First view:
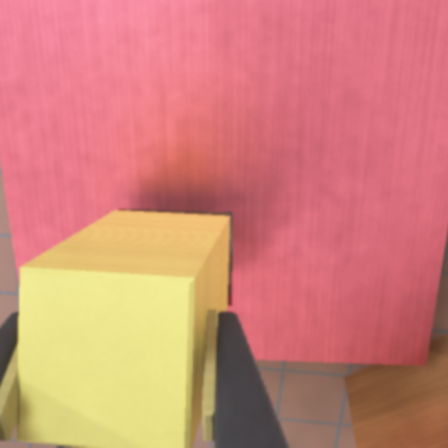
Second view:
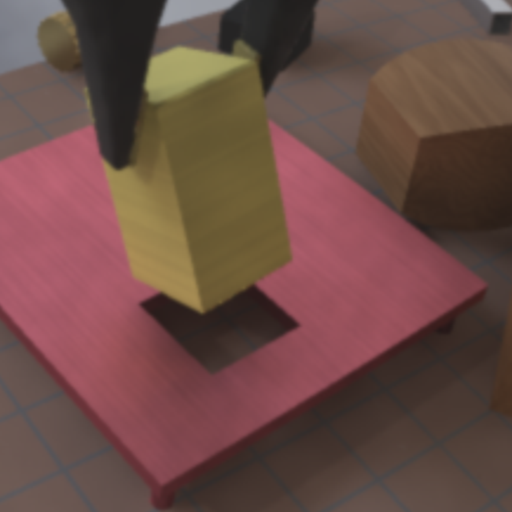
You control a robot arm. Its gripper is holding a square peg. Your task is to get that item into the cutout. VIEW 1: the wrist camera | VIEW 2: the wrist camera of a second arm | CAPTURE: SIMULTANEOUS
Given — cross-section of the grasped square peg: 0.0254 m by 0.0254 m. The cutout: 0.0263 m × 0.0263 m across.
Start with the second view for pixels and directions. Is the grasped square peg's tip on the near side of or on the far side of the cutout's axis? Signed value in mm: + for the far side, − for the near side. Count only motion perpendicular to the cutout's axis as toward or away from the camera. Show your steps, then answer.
The second view: tip at [212, 271], cutout at [219, 314]
The first view: tip at [170, 270], cutout at [177, 258]
Let g be the gap along the axis, d the offset away from the second view's camera, and s the offset to the right in the second view
s ≈ -2.8 mm
In the second view it looks 9.1 mm out along the axis: 0.71 g + 0.7 d + 0.01 s = 9.1
In the first view it looks 2.7 mm out along the axis: 0.58 g - 0.68 d + 0.44 s = 2.7
Solving: g = 10.1 mm, d = 2.8 mm
Answer: 2.8

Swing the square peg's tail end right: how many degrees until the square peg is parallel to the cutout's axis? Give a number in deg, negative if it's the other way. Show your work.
Tip at [212, 271]
30 mm back along its center line: [185, 146]
If it were straight, that would be at [225, 160]
The difference has a component of 42.4 px left
At about 4.92 px/mm, that's 42.4 / 4.92 = 8.6 mm
Its tail end leans asin(8.6 / 30) = 17° that way, so its tip points right
Answer: 17

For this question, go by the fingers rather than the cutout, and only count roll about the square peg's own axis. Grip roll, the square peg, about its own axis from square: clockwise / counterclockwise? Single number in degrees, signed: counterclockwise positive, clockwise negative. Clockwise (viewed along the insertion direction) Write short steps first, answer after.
Across its tip, its midline runs from [169, 295] to [252, 248]
Square in the fingers, that would run from [170, 296] to [251, 247]
So it's rolled about 2° clockwise
Answer: -2

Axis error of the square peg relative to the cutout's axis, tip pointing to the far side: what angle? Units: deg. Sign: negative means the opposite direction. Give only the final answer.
-12

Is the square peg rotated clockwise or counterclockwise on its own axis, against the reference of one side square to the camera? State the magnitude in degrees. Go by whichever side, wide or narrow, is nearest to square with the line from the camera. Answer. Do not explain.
counterclockwise, 33 deg
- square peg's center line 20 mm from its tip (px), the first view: [148, 300]
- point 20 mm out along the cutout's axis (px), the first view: [164, 316]
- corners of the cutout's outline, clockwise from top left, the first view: [118, 208], [233, 211], [232, 305], [125, 302]
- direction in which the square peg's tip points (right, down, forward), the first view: [0.11, -0.02, 0.99]
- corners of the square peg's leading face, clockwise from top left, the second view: [138, 279], [219, 234], [288, 263], [204, 313]
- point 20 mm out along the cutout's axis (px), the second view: [228, 246]
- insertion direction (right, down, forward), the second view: [0.00, 0.69, 0.73]
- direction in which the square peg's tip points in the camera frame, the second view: [0.24, 0.82, 0.51]
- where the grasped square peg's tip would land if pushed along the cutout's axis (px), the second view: [208, 303]
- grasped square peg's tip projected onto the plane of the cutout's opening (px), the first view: [176, 244]
